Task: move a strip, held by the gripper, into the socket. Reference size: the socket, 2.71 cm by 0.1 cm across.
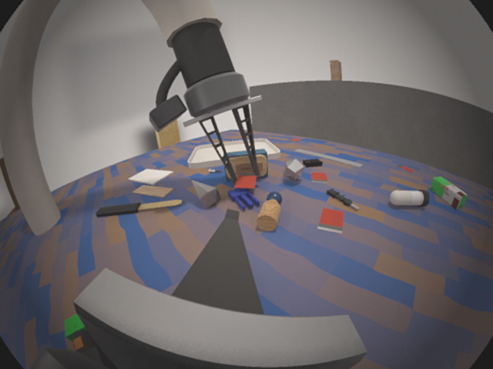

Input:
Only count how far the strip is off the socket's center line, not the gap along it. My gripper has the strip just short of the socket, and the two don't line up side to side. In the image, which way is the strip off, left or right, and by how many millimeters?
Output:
Left, 3.5 mm

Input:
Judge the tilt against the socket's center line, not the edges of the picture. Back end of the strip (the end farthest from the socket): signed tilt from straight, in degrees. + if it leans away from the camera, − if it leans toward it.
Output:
4°

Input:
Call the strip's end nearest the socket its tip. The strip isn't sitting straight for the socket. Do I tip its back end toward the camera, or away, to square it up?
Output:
Toward

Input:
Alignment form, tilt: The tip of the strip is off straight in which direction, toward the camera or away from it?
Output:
The tip is off straight by 4° toward the camera.

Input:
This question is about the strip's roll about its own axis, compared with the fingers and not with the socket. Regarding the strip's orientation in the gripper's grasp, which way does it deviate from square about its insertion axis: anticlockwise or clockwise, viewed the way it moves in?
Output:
Clockwise

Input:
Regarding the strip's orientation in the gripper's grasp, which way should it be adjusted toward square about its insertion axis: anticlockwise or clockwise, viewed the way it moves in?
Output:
Anticlockwise

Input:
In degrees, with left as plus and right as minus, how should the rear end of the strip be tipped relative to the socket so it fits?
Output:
-16°

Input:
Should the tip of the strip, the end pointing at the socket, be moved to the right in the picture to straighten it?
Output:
No

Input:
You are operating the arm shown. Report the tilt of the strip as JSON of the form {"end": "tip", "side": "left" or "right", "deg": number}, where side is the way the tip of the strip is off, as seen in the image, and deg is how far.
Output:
{"end": "tip", "side": "right", "deg": 16}
